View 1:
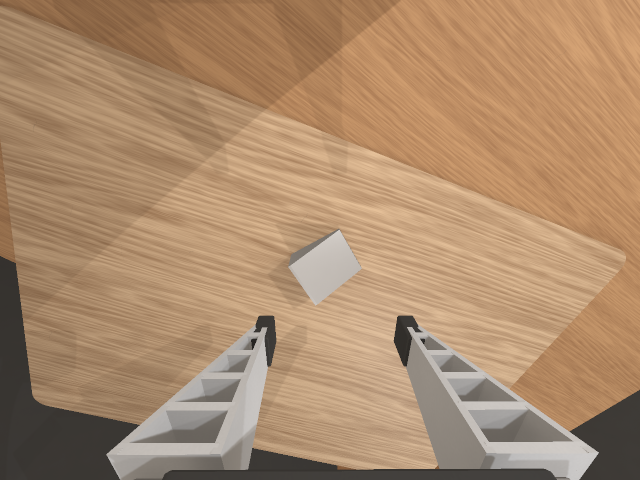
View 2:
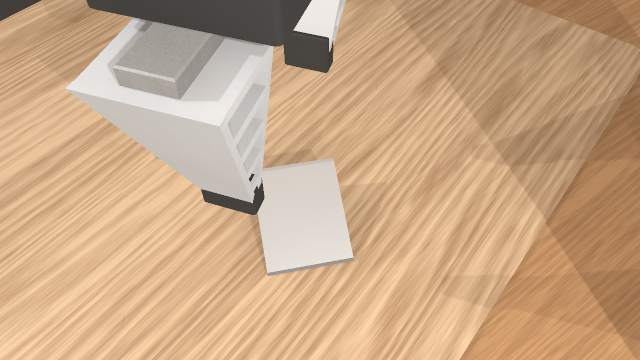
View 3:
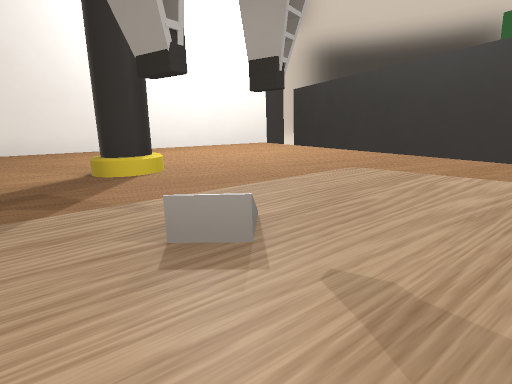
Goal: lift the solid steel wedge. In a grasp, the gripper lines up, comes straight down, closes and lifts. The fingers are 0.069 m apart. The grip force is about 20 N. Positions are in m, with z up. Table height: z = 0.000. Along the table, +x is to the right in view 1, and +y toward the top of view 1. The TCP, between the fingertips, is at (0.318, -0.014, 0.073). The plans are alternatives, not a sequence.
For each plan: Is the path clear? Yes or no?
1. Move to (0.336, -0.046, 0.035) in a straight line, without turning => Yes
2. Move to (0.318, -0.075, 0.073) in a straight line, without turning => Yes
